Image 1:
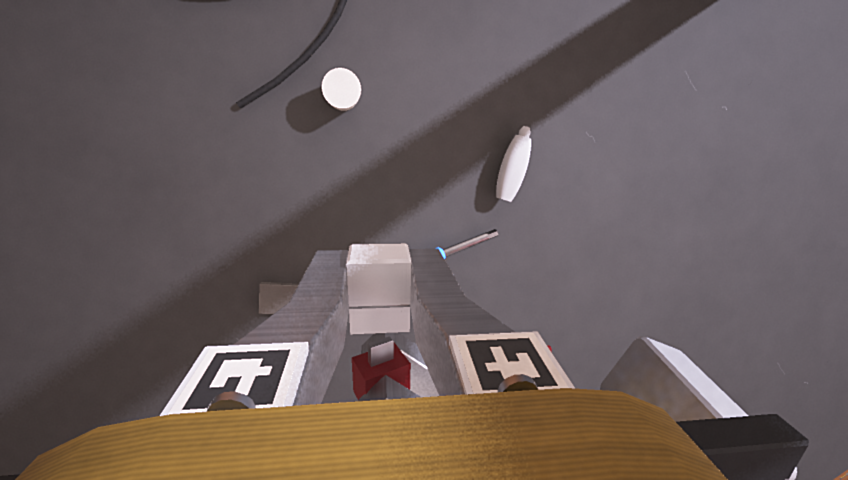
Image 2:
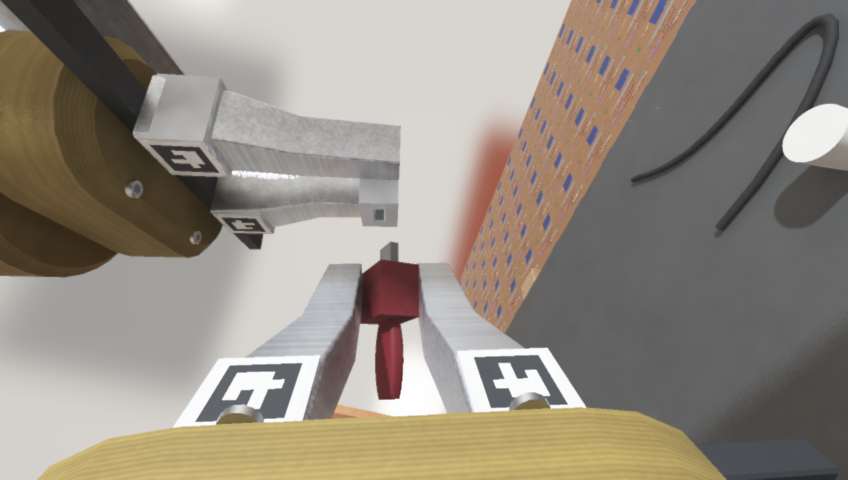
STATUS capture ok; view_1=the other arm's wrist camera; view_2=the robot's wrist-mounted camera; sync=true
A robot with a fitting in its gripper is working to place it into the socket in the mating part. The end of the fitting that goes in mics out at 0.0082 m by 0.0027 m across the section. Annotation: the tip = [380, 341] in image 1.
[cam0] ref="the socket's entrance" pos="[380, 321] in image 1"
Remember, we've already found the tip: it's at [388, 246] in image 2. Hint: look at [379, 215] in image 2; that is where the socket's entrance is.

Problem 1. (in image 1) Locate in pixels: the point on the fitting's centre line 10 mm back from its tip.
[381, 365]
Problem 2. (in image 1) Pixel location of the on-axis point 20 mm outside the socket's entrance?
[380, 371]
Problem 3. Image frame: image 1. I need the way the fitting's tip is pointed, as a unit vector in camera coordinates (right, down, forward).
[0.03, -0.92, -0.40]
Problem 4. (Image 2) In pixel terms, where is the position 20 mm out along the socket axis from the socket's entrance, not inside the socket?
[378, 274]
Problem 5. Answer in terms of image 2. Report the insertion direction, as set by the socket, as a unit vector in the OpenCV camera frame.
[-0.03, -0.93, 0.37]
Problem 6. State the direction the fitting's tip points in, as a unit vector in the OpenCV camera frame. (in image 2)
[-0.03, -0.93, 0.37]
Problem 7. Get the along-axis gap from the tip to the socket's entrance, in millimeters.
10.6 mm
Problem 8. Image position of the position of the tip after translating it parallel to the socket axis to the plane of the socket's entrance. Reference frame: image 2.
[389, 215]
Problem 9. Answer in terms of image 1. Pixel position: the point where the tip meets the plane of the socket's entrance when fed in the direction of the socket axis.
[380, 315]
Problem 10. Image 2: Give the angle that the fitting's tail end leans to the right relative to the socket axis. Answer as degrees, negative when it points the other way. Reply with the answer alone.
0.5
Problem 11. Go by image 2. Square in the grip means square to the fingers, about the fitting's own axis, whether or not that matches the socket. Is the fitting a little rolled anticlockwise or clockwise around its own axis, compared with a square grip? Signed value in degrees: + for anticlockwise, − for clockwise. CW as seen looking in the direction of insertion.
-24.1
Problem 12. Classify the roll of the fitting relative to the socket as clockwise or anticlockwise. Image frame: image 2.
clockwise
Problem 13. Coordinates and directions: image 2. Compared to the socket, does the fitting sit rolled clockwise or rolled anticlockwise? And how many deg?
clockwise, 24.1°
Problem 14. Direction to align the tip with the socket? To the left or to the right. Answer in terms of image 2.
left
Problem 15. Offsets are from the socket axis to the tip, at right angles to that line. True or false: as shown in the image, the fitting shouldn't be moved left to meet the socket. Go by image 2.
False
